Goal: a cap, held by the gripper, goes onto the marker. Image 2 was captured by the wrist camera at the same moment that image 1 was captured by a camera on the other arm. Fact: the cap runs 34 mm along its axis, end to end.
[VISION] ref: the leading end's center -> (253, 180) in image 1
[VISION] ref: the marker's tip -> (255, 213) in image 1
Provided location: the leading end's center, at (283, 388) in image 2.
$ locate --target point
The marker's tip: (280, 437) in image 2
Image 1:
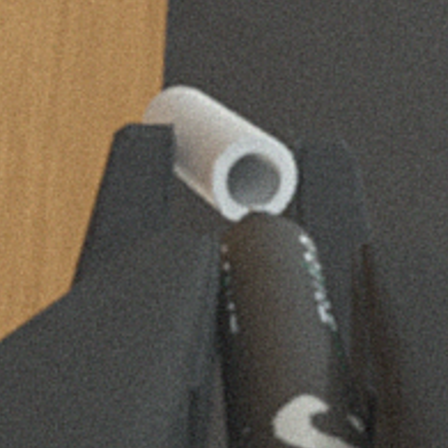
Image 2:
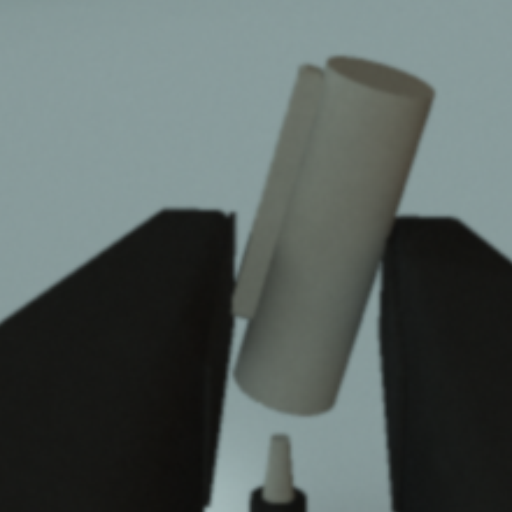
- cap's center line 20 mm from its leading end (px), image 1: (207, 145)
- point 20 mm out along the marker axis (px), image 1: (245, 159)
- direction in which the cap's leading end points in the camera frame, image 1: [0.30, 0.20, -0.93]
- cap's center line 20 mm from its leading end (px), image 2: (338, 211)
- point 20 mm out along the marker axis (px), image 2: (286, 244)
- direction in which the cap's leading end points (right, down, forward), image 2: [-0.27, 0.93, 0.26]
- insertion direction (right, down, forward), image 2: [-0.03, 0.99, 0.16]
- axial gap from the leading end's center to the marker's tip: 4 mm
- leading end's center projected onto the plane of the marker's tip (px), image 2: (282, 426)
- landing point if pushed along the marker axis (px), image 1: (256, 191)

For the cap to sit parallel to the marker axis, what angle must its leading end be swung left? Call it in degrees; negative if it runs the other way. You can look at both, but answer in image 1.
15

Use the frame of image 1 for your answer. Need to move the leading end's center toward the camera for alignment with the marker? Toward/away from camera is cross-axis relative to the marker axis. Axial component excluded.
no

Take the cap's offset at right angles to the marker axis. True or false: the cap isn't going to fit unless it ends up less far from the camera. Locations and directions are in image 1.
False

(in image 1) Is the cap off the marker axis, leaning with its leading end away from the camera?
no
